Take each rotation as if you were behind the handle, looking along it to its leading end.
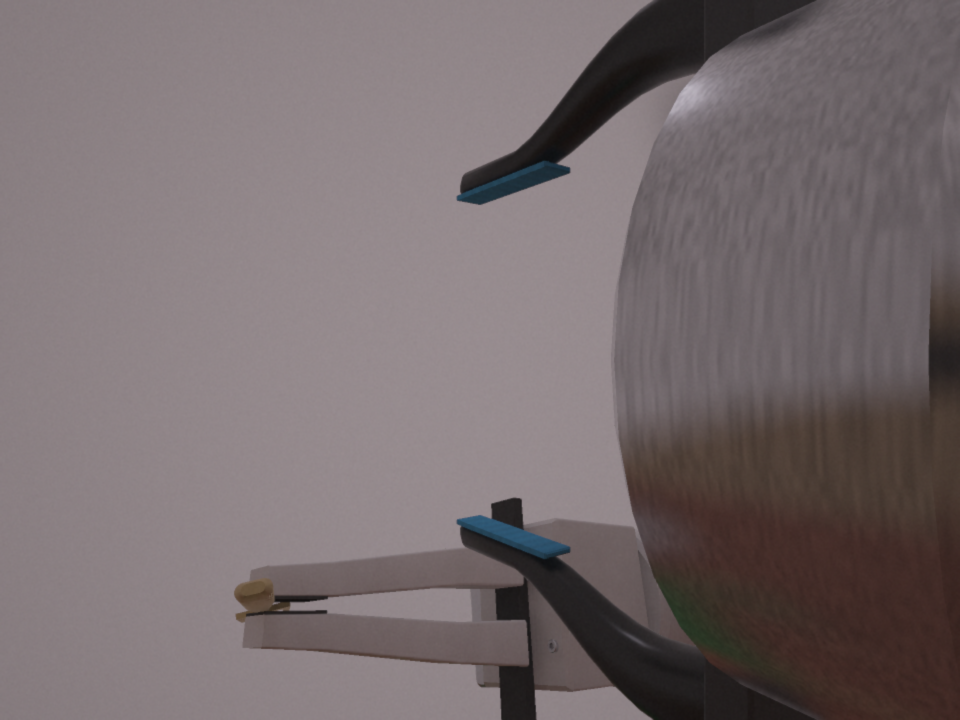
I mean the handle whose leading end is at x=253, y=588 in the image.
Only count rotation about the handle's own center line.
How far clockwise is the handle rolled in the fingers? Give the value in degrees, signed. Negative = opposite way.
12
